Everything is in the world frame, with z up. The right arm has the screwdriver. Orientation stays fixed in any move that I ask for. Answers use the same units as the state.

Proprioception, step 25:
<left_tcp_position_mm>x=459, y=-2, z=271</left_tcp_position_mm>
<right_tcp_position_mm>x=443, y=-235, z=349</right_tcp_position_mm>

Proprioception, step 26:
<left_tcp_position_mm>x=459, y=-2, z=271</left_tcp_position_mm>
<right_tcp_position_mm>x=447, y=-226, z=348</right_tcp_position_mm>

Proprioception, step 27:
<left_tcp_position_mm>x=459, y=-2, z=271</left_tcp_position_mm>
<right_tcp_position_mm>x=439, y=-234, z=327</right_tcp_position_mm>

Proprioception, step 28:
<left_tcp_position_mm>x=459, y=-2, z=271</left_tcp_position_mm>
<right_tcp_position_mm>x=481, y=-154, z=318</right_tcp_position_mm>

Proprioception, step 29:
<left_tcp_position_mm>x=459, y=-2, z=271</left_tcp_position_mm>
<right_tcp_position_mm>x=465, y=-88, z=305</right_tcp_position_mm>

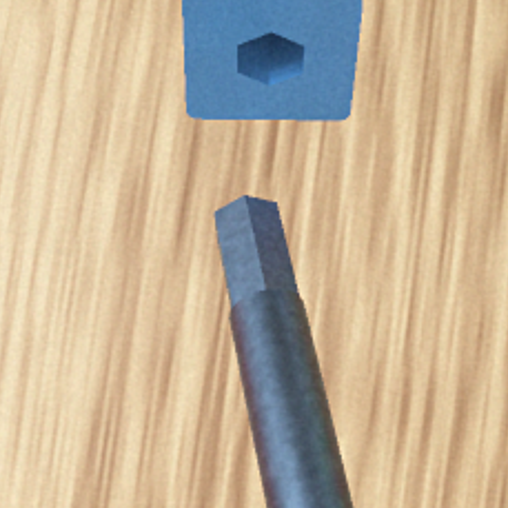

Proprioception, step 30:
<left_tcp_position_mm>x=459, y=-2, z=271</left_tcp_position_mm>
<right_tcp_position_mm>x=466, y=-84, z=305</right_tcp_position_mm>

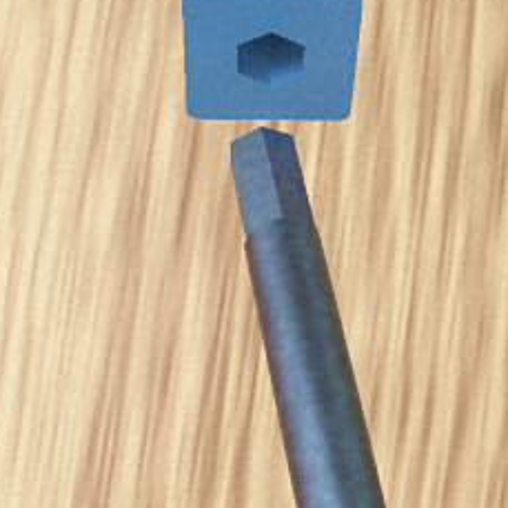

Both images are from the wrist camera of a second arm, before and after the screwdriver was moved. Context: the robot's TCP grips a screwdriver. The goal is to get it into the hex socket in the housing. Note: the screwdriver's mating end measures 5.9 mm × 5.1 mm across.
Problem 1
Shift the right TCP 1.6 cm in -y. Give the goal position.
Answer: x=466, y=-100, z=305
